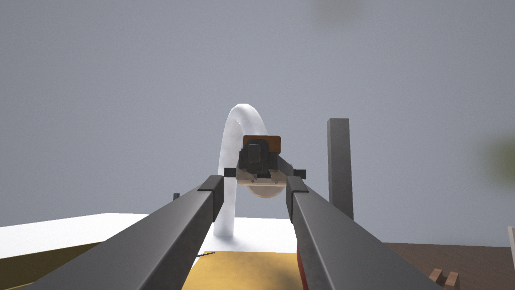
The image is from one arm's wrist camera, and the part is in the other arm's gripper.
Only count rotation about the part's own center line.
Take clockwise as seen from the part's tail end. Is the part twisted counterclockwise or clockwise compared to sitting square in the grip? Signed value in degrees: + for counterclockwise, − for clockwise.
0
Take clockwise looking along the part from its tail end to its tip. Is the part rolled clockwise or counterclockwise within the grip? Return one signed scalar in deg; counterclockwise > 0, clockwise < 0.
0
